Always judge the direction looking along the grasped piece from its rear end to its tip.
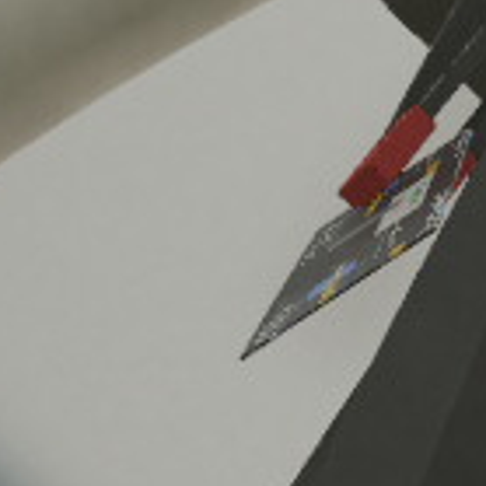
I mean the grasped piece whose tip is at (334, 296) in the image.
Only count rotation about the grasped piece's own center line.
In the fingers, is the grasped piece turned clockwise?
No
